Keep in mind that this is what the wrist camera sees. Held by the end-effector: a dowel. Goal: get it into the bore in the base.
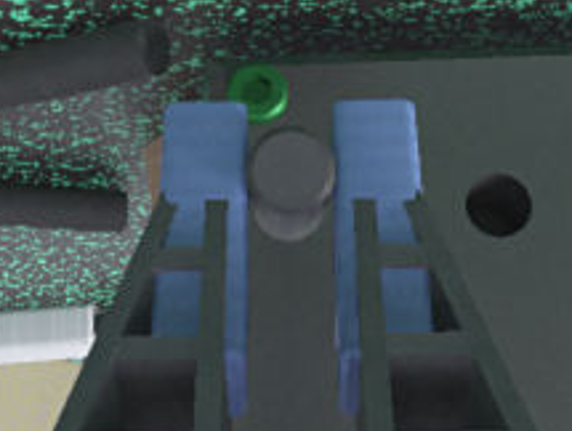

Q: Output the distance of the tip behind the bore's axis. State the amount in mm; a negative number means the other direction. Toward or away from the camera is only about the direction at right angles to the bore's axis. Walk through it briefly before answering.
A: Tip at [289, 205], bore at [498, 205]
Gap along the axis ≈ 10.8 mm
Pushed straight in, it lands at [289, 233]
Its miss has a component of 77.3 px toward the viewer
Scale that way ≈ 8.84 px/mm
Offset = 77.3 / 8.84 = 8.7 mm
Answer: -8.7

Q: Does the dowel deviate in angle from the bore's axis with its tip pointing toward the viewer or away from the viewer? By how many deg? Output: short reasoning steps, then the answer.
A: If it were straight, the dowel would be seen about 16° from end-on
It's seen about 5° from end-on
Its rear end leans 16 - 5 = 11° toward the viewer, so its tip points away from the viewer
Answer: 11 degrees away

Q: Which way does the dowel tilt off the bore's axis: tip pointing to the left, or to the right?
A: left

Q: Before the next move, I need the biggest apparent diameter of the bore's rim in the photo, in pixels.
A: 68

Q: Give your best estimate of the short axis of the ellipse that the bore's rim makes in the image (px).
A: 63

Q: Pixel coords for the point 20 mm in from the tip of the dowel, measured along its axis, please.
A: [290, 185]

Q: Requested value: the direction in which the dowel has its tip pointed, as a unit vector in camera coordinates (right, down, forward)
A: [-0.03, 0.12, 0.99]

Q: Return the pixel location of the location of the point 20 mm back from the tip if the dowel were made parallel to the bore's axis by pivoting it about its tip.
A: [288, 141]
